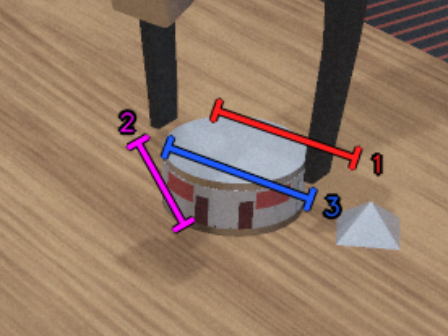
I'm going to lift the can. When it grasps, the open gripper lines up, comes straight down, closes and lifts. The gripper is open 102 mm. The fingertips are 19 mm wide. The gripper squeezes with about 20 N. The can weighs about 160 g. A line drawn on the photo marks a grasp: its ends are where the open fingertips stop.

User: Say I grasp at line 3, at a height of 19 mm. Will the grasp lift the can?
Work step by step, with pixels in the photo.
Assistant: Open fingertips: (167, 147) and (310, 199)
Way in: clear.
The fingers overlap it by 16 mm from their tips.
Width at the pads: 84 mm
Once gripped, the pads press on it head-on.
Weight: about 160 g
Center of mass: (233, 174), 1 mm horizontally from the middle of where it's gripped
The pads can hold that.
Answer: Yes.
